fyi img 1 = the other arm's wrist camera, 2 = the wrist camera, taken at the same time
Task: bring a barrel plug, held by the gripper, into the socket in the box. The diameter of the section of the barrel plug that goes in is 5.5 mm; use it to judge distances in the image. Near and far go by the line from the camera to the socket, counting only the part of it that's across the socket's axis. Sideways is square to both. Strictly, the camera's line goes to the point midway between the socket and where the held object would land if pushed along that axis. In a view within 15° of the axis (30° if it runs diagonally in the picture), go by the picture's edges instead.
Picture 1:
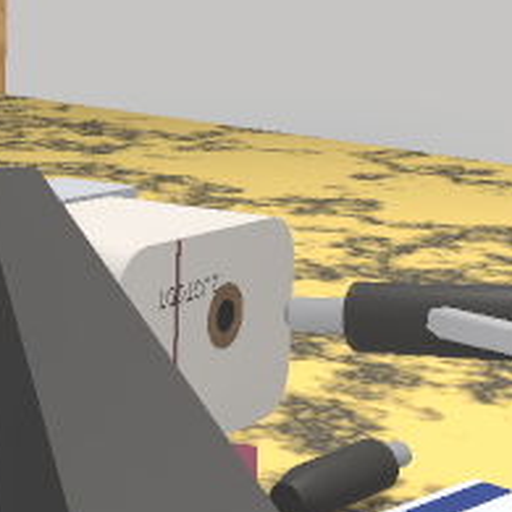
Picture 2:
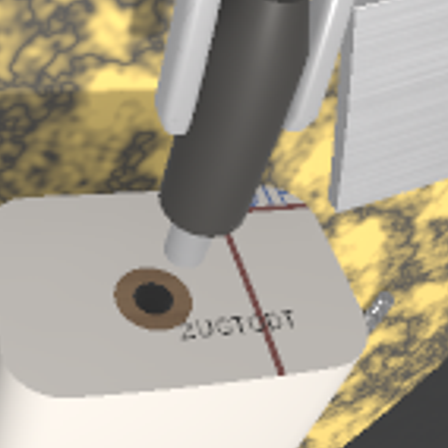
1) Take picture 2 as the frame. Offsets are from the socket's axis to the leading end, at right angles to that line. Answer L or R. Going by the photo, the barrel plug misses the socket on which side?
R
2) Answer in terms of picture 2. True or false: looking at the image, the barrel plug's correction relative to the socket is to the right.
False
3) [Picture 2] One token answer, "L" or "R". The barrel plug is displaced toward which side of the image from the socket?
R
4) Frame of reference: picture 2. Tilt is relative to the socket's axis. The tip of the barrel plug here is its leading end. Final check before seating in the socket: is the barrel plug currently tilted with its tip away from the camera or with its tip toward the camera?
It is tilted with its tip 7° away from the camera.
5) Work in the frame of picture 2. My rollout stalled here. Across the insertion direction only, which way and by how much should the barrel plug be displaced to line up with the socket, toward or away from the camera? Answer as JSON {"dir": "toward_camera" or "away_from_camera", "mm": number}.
{"dir": "away_from_camera", "mm": 2}
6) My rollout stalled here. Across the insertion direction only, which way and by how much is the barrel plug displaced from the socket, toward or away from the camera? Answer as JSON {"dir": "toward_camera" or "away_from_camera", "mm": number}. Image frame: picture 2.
{"dir": "toward_camera", "mm": 2}
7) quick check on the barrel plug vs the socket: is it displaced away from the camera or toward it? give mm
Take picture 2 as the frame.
toward the camera, 2 mm
